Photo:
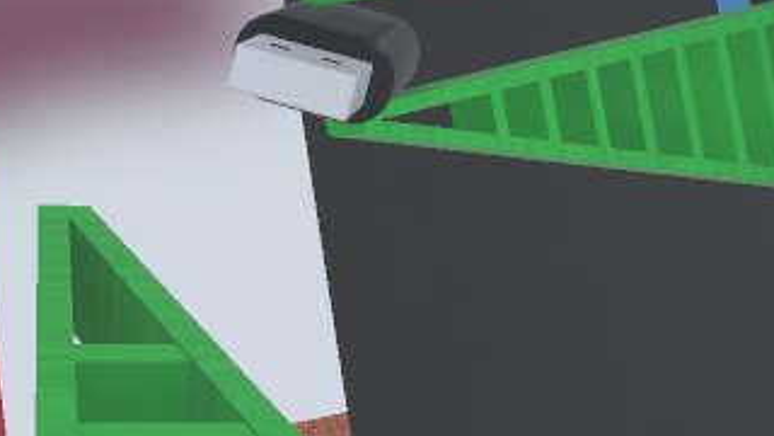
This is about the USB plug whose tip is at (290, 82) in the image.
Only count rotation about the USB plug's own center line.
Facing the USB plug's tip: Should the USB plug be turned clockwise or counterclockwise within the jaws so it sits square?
Counterclockwise

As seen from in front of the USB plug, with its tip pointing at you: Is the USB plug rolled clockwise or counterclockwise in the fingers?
Clockwise

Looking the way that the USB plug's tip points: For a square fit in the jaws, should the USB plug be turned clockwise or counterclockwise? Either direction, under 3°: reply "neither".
Clockwise

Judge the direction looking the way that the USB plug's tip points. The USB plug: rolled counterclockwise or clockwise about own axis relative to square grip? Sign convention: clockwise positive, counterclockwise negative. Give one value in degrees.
-25
